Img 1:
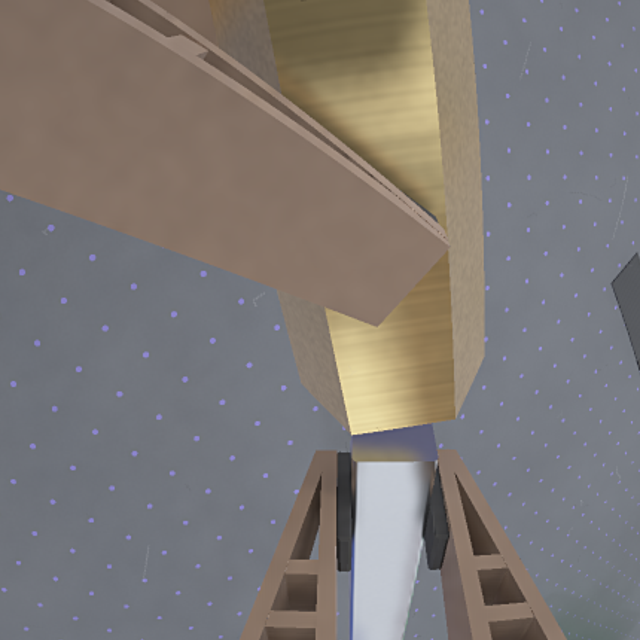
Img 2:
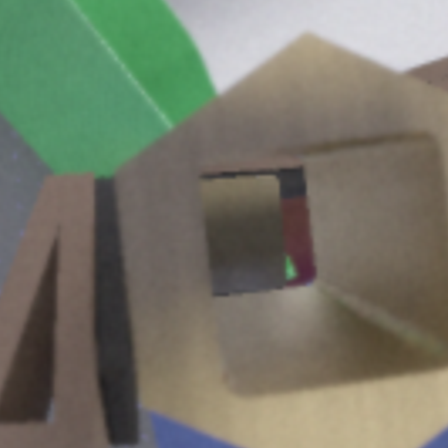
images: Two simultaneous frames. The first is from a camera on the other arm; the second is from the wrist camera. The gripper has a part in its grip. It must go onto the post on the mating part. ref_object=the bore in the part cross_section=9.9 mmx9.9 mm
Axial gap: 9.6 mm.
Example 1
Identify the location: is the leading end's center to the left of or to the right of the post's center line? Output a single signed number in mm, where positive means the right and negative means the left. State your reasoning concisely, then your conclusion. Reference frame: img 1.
Leading end at (393, 372), post at (392, 432)
Gap along the axis ≈ 9.6 mm
Pushed straight on, it lands at (388, 439)
Its miss has a component of 3.7 px to the left
Scale that way ≈ 8.75 px/mm
Offset = 3.7 / 8.75 = 0.4 mm
Final answer: -0.4

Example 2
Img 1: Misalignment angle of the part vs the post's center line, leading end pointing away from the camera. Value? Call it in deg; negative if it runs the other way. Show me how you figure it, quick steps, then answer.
If it were straight, the part would be seen about 53° from end-on
It's seen about 50° from end-on
Its rear end leans 53 - 50 = 3° nearer to the camera, so its leading end points further from the camera
Final answer: 3

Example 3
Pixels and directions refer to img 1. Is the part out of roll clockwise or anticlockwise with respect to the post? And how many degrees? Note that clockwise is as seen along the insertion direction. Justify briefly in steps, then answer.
Across its leading end, its midline runs from (307, 385) to (478, 359)
Matched to the post, that would run from (307, 382) to (479, 361)
So it's rolled about 2° anticlockwise
Final answer: 2 deg anticlockwise

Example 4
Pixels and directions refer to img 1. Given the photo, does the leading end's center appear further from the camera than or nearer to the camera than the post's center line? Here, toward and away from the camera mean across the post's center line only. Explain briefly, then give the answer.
Leading end at (393, 372), post at (392, 432)
Gap along the axis ≈ 9.6 mm
Pushed straight on, it lands at (388, 439)
Its miss has a component of 7.8 px nearer to the camera
Scale that way ≈ 6.03 px/mm
Offset = 7.8 / 6.03 = 1.3 mm
Final answer: Nearer
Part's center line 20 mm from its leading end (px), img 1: (368, 186)
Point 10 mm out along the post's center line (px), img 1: (398, 361)
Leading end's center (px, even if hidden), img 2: (244, 227)
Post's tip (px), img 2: (225, 235)
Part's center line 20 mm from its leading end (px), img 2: (273, 239)
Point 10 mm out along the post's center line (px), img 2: (227, 220)
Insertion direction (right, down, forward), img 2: [-0.03, 0.34, 0.94]
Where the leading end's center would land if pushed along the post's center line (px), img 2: (241, 241)
